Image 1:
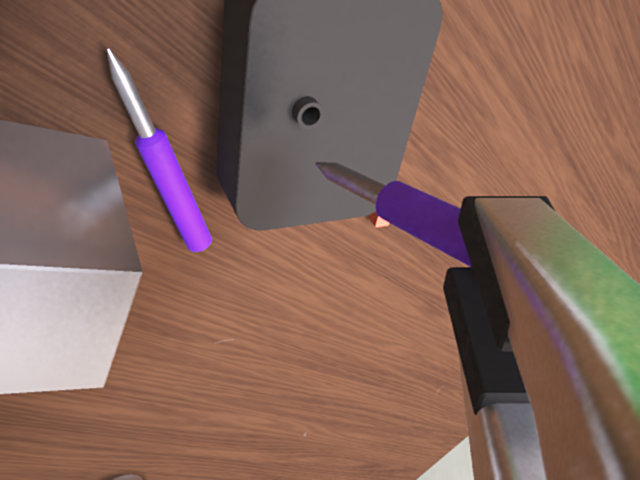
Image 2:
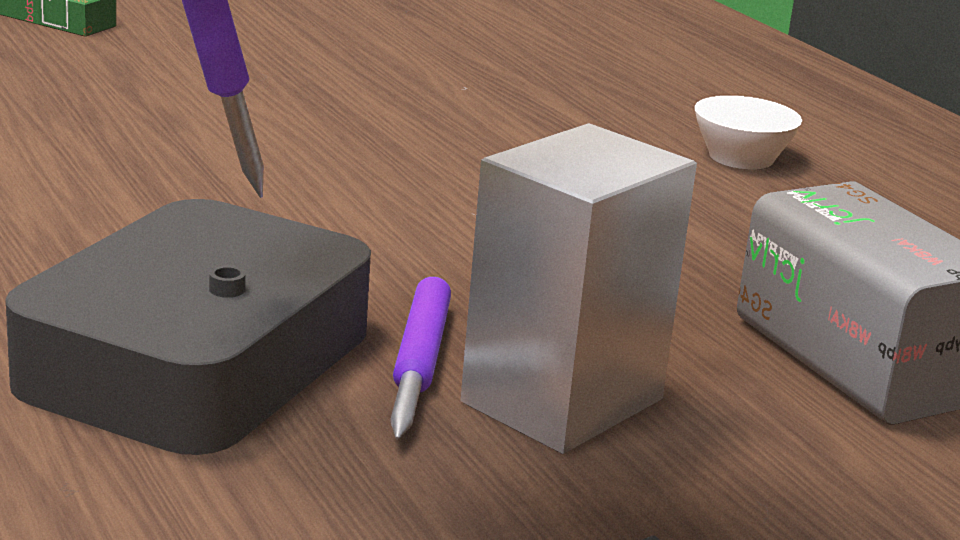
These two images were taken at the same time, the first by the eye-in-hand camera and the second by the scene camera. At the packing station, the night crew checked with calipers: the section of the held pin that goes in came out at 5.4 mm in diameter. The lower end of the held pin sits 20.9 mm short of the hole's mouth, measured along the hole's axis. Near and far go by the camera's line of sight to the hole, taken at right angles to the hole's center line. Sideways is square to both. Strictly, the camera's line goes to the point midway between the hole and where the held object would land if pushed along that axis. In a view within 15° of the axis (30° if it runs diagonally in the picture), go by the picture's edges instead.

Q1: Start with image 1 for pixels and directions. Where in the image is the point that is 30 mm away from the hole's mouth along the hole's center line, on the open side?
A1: (354, 165)
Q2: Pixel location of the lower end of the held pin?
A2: (316, 163)
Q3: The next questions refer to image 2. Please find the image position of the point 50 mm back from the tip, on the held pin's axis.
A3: (207, 10)
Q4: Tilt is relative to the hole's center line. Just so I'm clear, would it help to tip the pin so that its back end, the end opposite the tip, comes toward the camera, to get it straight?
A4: No
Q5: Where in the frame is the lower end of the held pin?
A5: (261, 196)
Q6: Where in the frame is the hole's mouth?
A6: (227, 272)
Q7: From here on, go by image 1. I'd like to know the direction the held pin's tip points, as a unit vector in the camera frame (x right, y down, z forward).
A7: [-0.58, -0.38, 0.72]
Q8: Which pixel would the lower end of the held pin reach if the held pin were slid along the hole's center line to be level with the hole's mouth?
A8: (289, 129)
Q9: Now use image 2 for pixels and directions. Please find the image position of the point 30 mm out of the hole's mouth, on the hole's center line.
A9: (229, 161)
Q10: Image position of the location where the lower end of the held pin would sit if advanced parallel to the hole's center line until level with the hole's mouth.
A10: (259, 273)
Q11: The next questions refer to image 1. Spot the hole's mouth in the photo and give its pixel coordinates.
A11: (310, 116)
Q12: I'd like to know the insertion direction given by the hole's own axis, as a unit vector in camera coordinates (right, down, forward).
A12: [-0.41, -0.60, 0.69]
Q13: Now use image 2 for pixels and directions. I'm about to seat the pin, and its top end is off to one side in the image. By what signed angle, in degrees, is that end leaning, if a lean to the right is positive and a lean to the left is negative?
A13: -15°
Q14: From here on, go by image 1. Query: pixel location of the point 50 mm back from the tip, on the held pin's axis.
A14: (450, 229)
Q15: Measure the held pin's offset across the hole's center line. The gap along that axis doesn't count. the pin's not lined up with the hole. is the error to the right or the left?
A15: to the left
